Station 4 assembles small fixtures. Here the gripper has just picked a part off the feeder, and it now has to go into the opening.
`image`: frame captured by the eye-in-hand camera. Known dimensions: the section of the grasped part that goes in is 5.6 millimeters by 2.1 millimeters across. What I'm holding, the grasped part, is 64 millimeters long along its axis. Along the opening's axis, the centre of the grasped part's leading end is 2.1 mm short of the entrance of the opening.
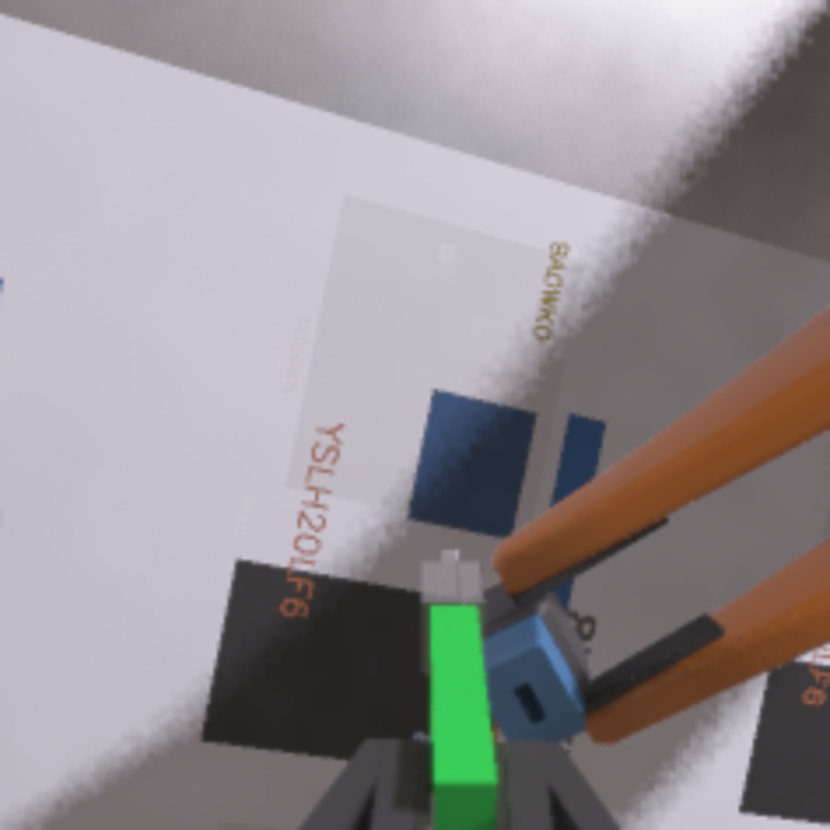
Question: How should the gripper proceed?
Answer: Swing the part's rear end 2° further from the camera, pivoting on its leading end. Turn it 29° anticlockwise, as seen from its rear end. Move the part 9.5 mm to the right and 19.5 mm further from the camera. Then slide it straight in.

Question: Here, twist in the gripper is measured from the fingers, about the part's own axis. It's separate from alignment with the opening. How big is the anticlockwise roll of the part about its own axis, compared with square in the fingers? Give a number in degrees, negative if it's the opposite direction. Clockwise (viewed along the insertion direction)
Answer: 0

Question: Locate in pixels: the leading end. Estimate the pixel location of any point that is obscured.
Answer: (449, 571)

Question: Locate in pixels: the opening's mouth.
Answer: (530, 703)

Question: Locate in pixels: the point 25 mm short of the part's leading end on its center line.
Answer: (453, 648)

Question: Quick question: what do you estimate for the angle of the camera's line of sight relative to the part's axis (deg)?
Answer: 19

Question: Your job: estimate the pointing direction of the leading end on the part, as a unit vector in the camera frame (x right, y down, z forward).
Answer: [-0.02, -0.33, 0.94]

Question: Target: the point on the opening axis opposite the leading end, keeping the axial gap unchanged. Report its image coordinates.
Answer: (530, 710)

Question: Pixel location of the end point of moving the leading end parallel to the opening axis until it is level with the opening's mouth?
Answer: (449, 565)

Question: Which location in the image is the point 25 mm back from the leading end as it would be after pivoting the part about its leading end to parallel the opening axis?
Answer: (446, 657)

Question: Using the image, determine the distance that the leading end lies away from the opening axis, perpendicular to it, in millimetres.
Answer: 21.7
